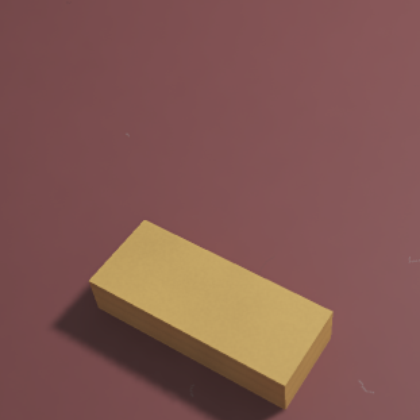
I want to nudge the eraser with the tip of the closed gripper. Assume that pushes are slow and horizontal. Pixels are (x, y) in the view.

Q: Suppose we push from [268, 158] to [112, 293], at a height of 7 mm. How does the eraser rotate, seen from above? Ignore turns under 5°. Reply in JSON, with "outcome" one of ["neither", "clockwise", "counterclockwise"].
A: {"outcome": "counterclockwise"}
